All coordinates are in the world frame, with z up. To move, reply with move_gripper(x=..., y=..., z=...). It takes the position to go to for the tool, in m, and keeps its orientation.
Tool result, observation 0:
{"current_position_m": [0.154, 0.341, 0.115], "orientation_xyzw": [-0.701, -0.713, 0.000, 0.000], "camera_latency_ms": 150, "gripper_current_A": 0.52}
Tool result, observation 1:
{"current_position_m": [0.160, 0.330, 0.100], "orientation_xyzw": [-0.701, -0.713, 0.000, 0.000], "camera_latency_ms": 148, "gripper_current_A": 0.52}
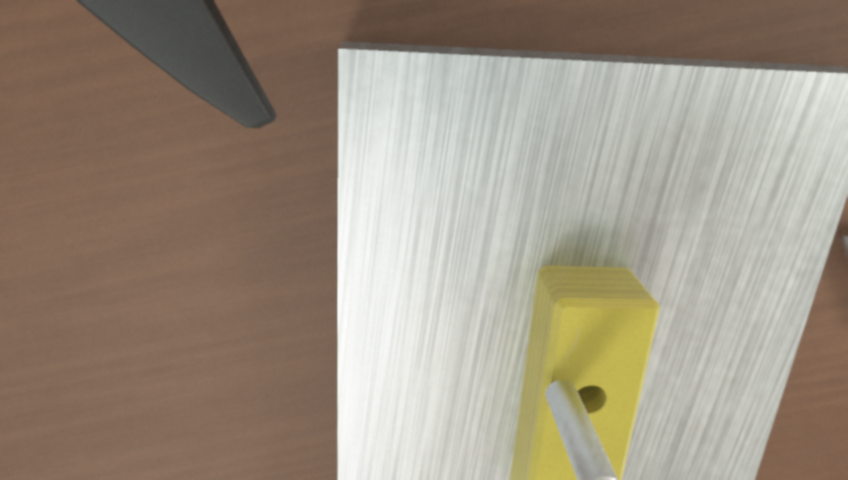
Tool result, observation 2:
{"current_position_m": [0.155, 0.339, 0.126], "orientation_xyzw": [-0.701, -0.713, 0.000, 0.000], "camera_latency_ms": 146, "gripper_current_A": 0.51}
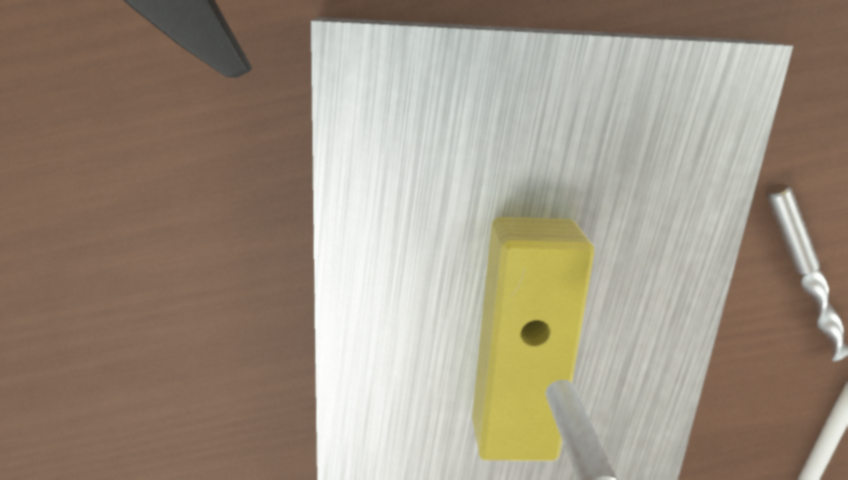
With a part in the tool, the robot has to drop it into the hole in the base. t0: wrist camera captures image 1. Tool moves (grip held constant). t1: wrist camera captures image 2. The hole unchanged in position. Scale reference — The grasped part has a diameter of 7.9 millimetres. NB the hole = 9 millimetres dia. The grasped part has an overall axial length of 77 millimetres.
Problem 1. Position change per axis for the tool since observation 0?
[0.001, -0.002, 0.011]

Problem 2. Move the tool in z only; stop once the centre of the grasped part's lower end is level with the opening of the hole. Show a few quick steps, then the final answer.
Now at [0.155, 0.339, 0.126]
Move by [0.000, 0.000, -0.029]
x: 0.155 + 0.000 = 0.155
y: 0.339 + 0.000 = 0.339
z: 0.126 - 0.029 = 0.097
Answer: move_gripper(x=0.155, y=0.339, z=0.097)
